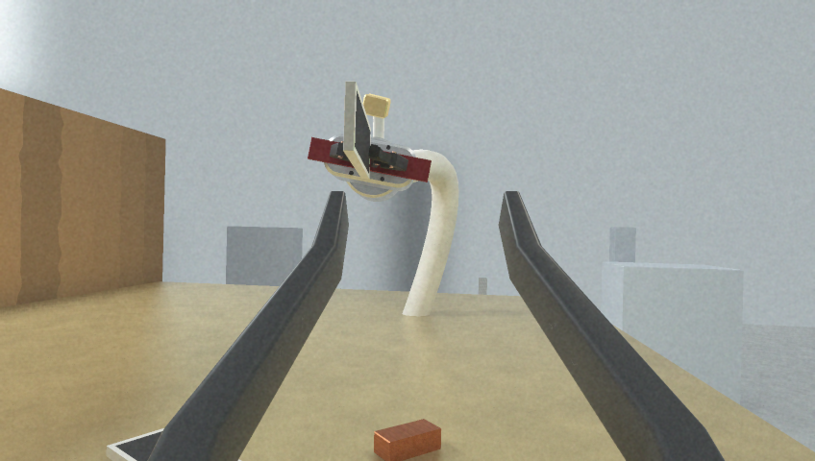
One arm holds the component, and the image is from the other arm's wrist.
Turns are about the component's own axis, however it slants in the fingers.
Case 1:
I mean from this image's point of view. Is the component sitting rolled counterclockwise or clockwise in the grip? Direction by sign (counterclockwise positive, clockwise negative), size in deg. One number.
9.5
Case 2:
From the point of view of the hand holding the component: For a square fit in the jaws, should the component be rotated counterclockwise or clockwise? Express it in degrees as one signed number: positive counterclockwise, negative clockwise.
9.5
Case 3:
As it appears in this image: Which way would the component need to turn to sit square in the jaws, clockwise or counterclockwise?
Clockwise
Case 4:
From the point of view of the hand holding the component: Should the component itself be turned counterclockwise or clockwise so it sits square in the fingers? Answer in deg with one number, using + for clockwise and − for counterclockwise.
-9.5
